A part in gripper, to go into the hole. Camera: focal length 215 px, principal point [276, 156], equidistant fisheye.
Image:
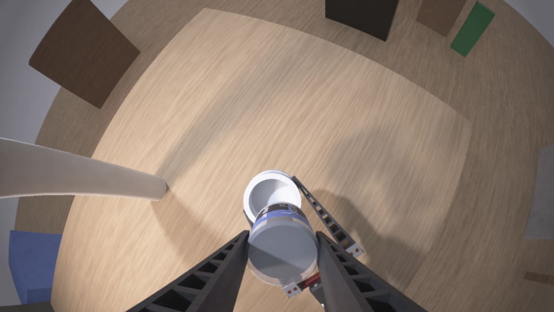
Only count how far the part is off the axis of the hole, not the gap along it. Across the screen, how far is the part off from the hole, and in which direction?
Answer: 10.4 mm to the right
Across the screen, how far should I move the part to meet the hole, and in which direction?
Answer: 10.4 mm to the left
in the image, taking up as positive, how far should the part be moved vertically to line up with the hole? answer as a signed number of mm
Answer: +6.6 mm
